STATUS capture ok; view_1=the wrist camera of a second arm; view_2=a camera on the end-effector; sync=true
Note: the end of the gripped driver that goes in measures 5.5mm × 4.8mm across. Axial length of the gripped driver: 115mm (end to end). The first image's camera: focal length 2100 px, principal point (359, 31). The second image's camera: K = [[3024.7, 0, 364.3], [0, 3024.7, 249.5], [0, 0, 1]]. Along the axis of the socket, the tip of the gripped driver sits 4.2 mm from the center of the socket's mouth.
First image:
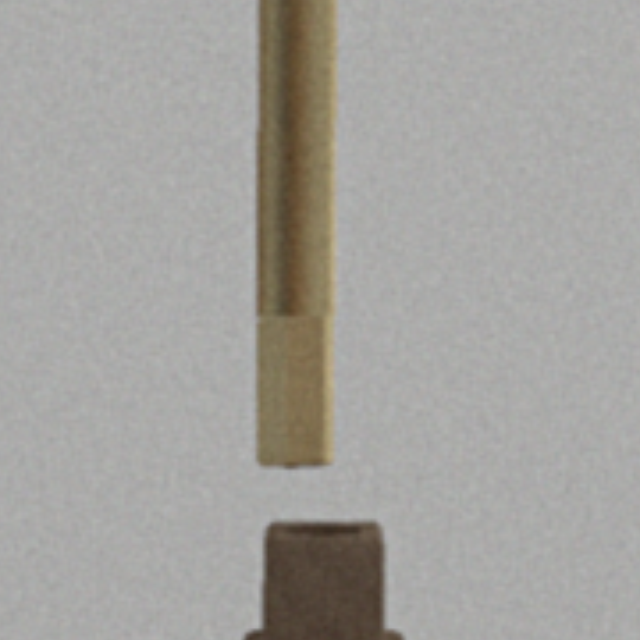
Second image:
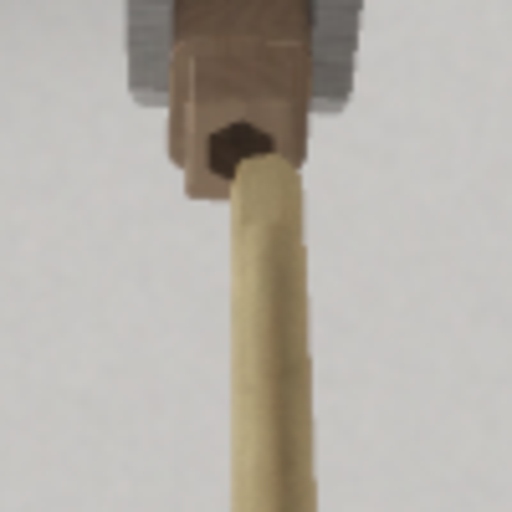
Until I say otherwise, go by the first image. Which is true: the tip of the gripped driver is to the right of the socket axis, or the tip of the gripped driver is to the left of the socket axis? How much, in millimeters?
1.9 mm left
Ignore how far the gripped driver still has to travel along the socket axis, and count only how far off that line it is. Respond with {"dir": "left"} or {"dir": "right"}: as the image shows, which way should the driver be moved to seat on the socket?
{"dir": "right"}
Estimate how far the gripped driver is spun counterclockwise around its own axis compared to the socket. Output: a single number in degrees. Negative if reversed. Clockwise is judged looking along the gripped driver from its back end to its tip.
-13
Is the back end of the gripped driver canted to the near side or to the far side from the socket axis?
far side
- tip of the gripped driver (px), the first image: (295, 466)
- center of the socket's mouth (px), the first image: (324, 530)
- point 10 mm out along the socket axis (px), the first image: (324, 380)
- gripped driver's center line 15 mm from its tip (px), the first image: (296, 243)
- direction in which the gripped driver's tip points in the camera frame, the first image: [0.00, 0.99, -0.14]
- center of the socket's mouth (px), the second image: (240, 153)
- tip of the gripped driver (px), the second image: (266, 180)
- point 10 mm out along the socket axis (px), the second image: (241, 216)
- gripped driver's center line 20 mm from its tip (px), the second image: (270, 333)
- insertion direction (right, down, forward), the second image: [-0.04, -0.49, 0.87]
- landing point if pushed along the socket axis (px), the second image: (265, 154)
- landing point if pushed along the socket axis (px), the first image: (295, 530)
